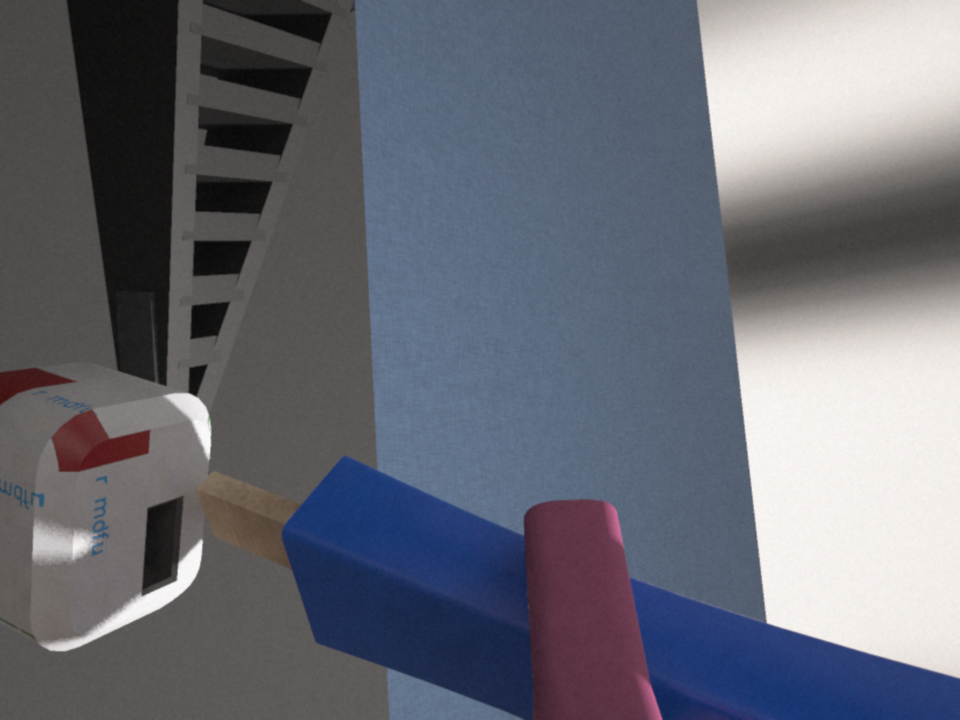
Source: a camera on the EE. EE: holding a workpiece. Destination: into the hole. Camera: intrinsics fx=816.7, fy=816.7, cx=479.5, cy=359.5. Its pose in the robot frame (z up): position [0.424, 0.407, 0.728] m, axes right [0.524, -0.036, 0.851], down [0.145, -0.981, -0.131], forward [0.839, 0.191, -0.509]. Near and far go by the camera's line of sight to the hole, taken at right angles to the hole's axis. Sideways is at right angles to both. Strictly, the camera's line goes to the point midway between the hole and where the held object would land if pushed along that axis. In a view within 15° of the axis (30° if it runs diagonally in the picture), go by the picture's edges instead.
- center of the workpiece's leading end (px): (213, 504)
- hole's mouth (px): (162, 545)
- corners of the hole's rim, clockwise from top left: (150, 510), (180, 500), (174, 578), (145, 591)
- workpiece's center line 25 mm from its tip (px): (413, 584)
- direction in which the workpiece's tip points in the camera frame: [-0.89, -0.24, 0.38]
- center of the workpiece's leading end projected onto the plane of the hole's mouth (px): (199, 498)
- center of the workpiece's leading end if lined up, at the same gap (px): (177, 551)
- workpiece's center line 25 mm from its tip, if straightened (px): (409, 580)
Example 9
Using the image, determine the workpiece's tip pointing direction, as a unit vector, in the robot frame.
[-0.18, 0.34, -0.92]
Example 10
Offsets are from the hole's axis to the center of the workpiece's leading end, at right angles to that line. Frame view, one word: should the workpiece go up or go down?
down
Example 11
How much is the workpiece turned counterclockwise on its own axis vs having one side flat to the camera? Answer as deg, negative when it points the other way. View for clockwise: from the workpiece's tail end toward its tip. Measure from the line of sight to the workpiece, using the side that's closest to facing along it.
-30
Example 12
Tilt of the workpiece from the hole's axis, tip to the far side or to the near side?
near side
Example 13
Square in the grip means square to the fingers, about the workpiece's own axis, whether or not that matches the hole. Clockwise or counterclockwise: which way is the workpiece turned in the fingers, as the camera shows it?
counterclockwise
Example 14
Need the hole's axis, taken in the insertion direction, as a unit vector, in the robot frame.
[-0.14, 0.32, -0.94]
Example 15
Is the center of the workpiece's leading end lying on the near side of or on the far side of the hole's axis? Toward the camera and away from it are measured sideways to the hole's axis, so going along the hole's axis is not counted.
far side
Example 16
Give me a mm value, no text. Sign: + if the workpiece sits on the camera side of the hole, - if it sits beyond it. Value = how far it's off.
-1.8
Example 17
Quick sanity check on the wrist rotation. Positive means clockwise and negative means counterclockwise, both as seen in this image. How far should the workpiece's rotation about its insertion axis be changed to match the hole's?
30°
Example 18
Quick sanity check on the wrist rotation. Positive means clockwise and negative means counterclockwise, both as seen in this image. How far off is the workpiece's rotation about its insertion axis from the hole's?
-30°
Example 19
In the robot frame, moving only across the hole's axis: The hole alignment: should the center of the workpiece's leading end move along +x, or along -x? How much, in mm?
3.5 mm -x
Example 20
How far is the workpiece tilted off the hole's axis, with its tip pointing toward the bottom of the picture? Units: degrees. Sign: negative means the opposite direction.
-1
